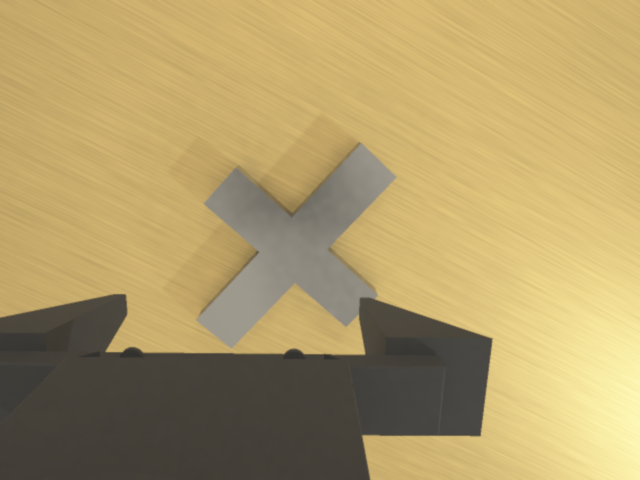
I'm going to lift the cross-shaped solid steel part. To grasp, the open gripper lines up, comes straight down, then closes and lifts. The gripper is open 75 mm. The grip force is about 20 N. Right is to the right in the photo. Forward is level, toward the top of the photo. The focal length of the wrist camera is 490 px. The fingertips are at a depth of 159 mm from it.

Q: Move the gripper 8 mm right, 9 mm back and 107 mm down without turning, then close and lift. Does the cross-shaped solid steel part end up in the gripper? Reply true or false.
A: true

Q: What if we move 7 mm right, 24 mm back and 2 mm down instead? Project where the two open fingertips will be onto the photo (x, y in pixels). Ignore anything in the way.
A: (155, 367) and (376, 369)

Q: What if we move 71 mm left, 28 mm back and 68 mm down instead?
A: (28, 306) and (190, 309)

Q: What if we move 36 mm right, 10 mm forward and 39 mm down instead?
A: (250, 241) and (438, 245)

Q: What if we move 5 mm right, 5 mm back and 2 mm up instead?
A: (143, 321) and (376, 324)

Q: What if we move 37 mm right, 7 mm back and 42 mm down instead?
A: (256, 280) and (436, 283)

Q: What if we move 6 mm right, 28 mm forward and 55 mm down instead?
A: (180, 191) and (359, 195)

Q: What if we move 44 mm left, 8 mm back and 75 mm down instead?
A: (89, 262) and (249, 265)
